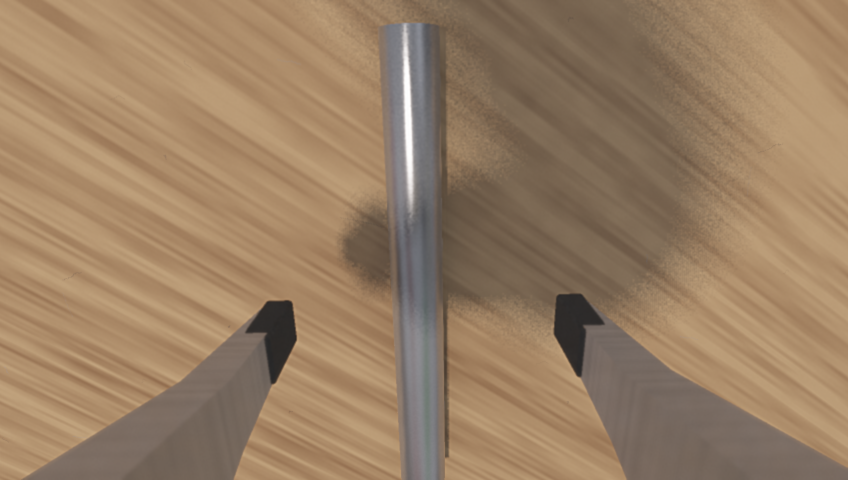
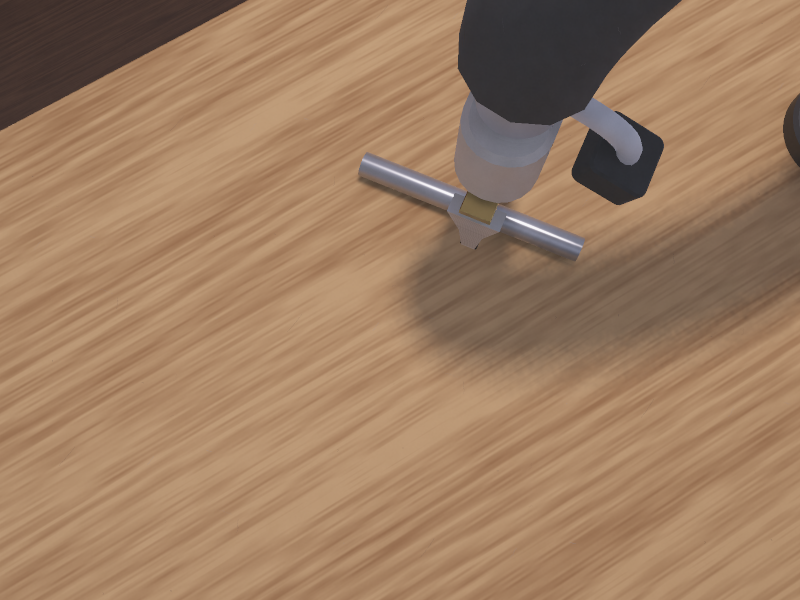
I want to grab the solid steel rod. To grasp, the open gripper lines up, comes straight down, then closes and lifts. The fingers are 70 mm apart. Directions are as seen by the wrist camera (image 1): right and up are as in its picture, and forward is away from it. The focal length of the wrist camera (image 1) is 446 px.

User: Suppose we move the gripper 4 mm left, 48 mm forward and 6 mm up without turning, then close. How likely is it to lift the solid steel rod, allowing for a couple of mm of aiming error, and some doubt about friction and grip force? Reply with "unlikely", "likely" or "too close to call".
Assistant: likely
